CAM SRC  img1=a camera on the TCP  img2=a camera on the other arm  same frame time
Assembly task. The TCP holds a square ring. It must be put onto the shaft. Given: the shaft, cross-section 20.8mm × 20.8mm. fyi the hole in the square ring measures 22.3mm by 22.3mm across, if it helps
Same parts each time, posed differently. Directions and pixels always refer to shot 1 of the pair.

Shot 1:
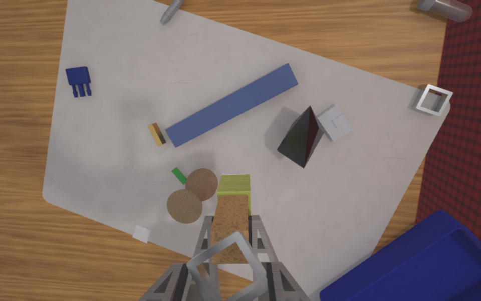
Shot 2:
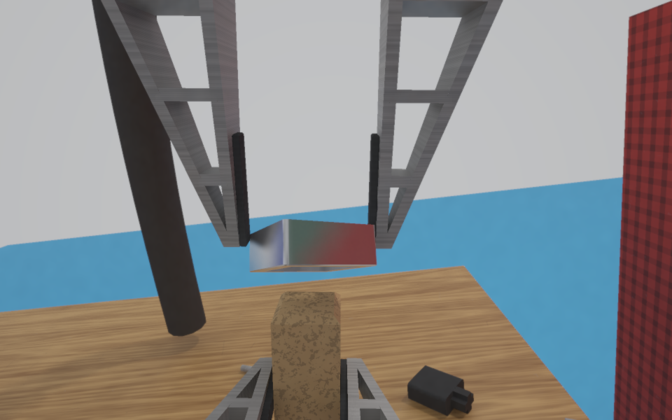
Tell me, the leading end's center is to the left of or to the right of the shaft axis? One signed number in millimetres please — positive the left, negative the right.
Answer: -1.6

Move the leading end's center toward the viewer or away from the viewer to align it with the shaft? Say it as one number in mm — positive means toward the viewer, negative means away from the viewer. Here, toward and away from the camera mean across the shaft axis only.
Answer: 2.8

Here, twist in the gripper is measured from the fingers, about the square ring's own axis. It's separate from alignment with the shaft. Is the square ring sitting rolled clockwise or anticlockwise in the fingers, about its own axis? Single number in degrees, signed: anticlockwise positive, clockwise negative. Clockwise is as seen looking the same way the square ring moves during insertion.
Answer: 30.5

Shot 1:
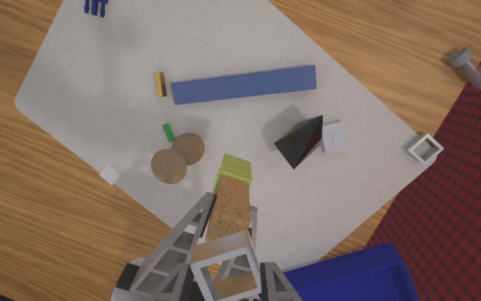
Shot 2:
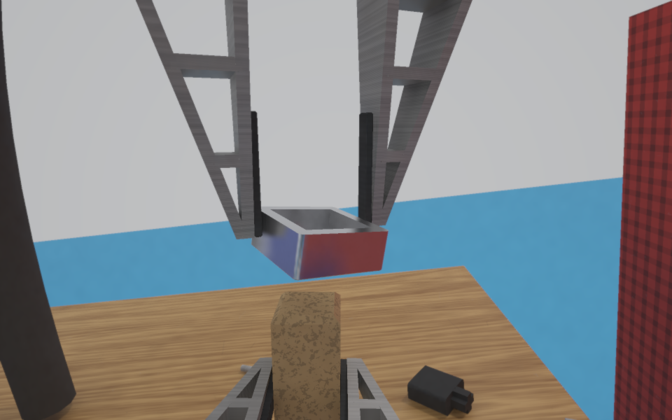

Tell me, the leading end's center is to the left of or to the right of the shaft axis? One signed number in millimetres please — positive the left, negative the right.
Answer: -1.6

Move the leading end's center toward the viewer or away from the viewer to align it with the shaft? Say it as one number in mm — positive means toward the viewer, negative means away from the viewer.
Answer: 4.1

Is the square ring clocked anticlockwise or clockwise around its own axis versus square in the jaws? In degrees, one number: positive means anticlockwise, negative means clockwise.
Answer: 13.8

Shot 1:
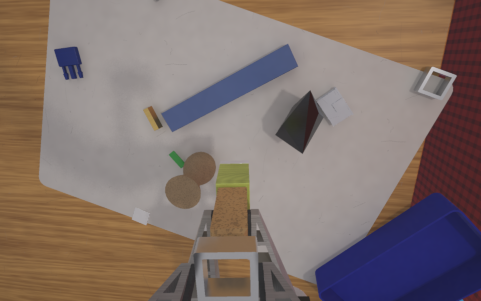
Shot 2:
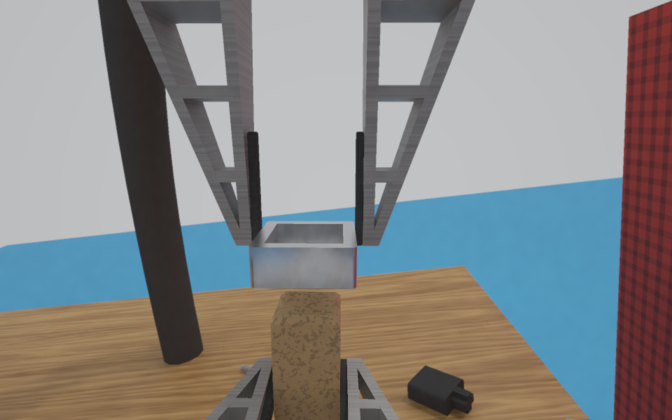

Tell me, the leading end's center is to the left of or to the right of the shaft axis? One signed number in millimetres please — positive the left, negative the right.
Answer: 0.0

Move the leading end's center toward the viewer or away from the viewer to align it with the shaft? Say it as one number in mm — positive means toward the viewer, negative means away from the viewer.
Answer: 0.0

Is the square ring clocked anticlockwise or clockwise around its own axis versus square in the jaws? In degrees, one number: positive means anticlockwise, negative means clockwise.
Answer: 0.0

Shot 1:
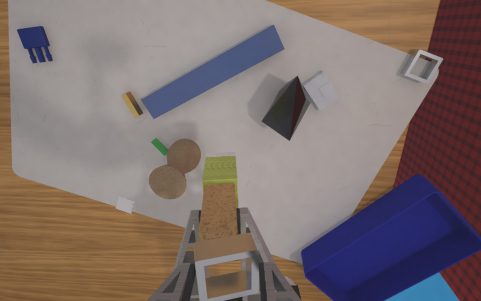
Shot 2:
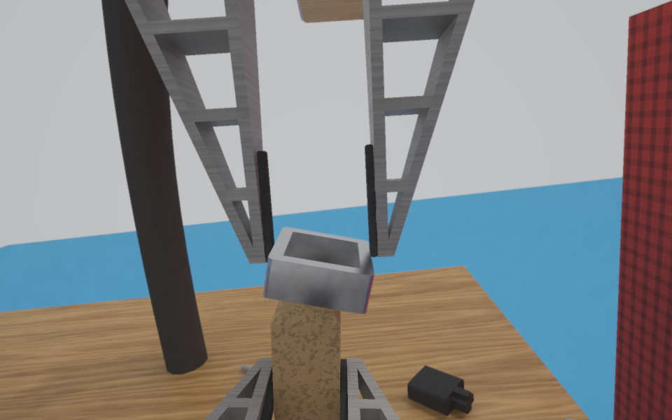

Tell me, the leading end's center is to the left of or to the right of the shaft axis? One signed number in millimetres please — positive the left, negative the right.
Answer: -3.1

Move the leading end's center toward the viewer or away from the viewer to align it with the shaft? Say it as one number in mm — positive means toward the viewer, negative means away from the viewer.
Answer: -0.3

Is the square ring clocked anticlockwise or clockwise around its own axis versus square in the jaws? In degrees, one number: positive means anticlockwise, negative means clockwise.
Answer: -0.5

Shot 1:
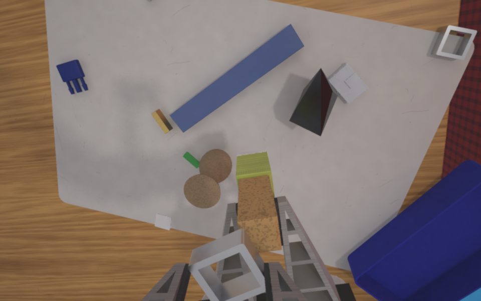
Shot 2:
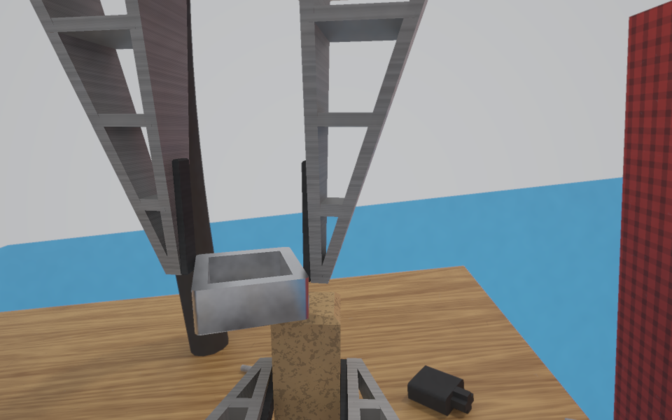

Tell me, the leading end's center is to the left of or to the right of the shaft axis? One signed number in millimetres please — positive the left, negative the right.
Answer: 15.3

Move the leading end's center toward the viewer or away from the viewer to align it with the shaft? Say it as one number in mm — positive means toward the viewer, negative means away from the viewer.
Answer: 10.9

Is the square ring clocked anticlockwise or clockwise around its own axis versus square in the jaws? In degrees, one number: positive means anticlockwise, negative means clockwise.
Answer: 25.7
